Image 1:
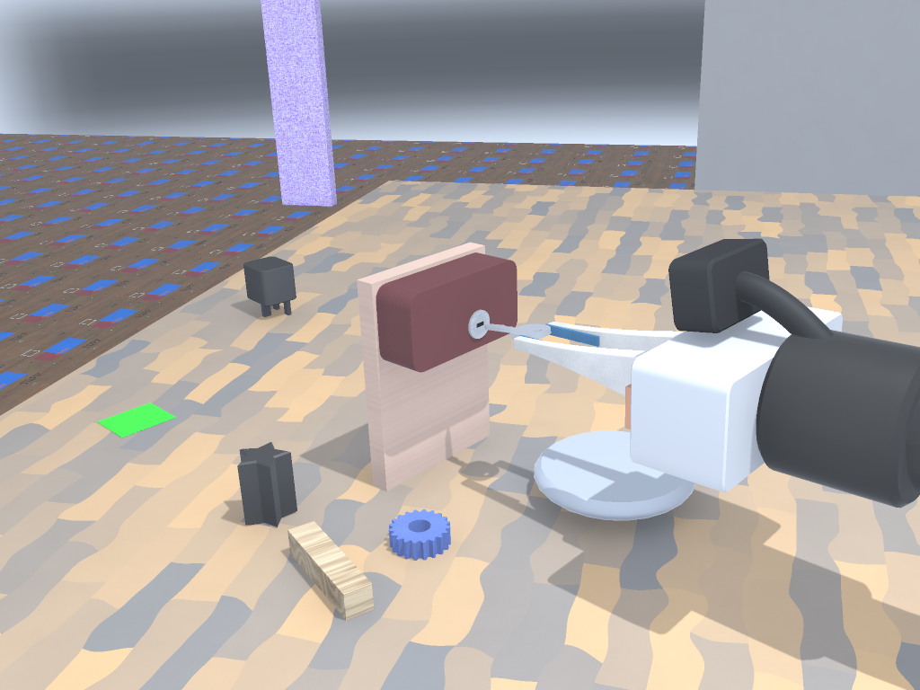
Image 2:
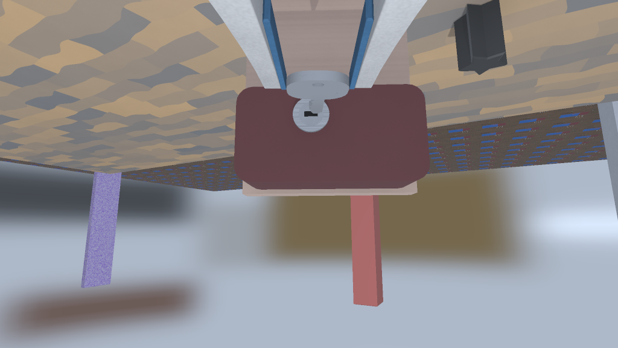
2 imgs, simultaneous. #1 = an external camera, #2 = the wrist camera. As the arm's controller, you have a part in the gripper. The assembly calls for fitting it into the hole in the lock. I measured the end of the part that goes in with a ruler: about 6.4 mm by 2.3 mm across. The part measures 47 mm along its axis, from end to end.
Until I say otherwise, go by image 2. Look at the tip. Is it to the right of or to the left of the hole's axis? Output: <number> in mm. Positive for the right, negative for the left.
2.1
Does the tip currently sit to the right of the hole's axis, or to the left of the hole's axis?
right
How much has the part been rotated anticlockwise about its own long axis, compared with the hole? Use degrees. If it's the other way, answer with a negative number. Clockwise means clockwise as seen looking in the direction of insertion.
-0.7
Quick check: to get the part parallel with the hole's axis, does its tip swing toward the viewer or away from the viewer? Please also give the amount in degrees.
7.6 degrees toward
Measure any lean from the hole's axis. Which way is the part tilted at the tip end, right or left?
Left
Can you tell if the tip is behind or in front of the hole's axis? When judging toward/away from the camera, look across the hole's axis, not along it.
in front
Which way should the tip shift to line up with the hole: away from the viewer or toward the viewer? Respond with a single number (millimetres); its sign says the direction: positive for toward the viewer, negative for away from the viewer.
-1.3
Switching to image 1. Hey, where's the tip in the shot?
(485, 325)
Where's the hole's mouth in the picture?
(480, 324)
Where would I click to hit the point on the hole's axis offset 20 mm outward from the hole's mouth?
(504, 331)
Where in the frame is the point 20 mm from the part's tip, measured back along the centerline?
(509, 329)
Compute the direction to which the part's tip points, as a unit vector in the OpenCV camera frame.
[-0.70, -0.11, 0.70]
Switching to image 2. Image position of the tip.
(315, 111)
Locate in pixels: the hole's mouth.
(311, 113)
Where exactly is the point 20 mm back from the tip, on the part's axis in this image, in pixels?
(316, 99)
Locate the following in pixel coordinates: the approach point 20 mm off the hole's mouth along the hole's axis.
(310, 96)
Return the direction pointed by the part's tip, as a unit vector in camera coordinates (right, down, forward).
[0.00, 0.04, 1.00]
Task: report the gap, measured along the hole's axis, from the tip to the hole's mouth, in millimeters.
6.6
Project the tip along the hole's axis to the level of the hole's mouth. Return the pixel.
(315, 116)
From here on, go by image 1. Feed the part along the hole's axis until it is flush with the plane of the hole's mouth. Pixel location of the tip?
(477, 323)
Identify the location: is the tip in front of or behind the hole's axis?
in front
